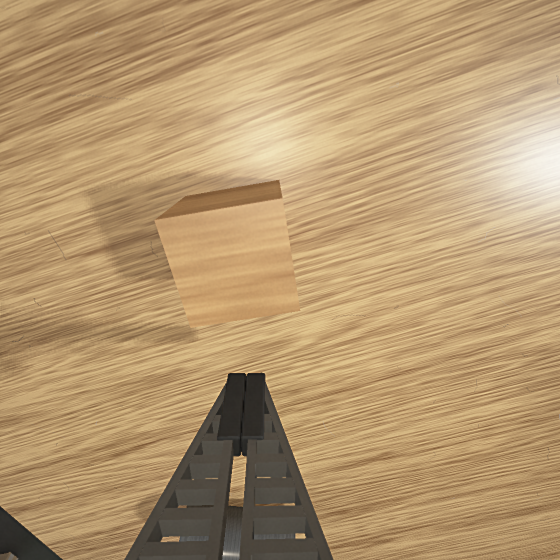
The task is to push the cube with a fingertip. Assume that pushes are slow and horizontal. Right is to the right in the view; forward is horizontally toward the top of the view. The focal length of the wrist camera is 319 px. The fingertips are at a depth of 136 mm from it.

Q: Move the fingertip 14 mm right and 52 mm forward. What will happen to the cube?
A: It slides, and turns counterclockwise by about 25° (seen from above).

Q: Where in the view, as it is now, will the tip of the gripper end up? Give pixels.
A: (281, 268)

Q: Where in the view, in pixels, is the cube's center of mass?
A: (238, 248)

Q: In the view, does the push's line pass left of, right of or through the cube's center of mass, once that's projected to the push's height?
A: Right of it
